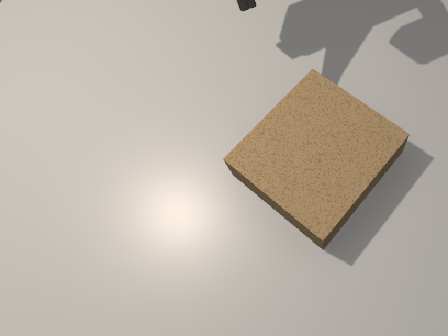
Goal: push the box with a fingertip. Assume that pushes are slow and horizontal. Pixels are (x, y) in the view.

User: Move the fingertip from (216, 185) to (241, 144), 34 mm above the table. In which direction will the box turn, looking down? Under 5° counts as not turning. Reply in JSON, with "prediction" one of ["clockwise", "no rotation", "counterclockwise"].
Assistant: {"prediction": "clockwise"}
